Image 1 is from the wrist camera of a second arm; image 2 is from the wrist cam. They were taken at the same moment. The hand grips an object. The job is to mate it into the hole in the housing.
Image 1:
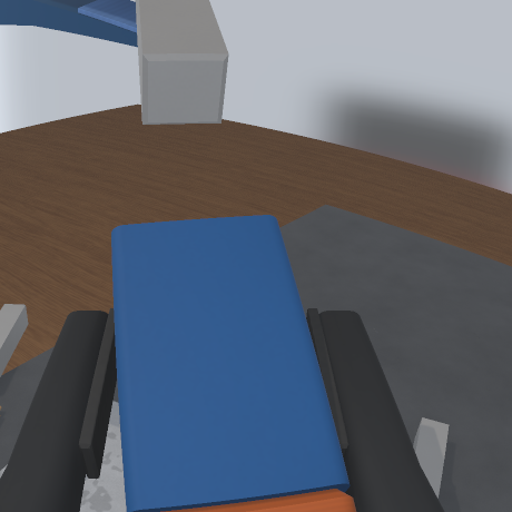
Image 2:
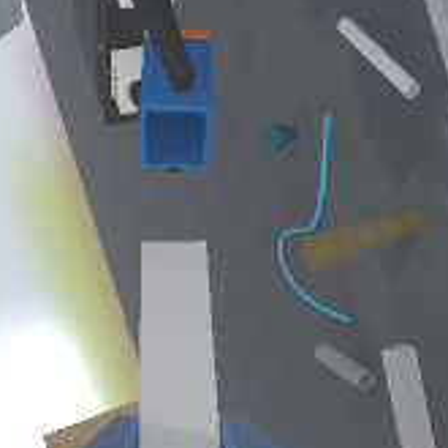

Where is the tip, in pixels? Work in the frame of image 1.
(184, 92)

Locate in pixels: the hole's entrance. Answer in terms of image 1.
(194, 272)

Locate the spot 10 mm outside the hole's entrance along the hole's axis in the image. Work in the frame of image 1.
(187, 227)

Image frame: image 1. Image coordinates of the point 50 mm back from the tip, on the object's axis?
(169, 12)

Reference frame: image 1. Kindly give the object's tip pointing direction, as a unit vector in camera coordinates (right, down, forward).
[0.13, 0.80, -0.59]

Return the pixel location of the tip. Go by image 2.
(173, 261)

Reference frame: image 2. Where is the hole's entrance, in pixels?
(175, 138)

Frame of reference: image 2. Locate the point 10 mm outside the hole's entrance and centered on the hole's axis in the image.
(175, 158)

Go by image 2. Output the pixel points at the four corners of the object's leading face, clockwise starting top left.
(145, 242), (201, 241), (200, 279), (147, 281)

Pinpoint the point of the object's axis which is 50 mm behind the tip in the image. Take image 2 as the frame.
(178, 404)

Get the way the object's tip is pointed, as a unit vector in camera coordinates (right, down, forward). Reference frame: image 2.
[-0.03, -0.84, 0.54]

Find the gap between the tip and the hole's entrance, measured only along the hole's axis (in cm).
5.27 cm

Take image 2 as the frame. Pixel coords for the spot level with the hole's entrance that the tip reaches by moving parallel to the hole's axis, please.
(174, 148)

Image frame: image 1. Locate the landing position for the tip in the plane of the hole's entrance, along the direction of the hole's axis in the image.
(218, 269)

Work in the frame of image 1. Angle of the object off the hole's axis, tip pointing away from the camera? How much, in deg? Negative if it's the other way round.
-2

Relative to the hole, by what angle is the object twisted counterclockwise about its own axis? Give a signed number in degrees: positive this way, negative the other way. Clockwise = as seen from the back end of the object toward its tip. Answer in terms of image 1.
+2

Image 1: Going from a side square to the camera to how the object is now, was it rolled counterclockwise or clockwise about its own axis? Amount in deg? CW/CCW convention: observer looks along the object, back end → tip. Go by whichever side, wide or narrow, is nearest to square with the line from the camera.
counterclockwise, 12°
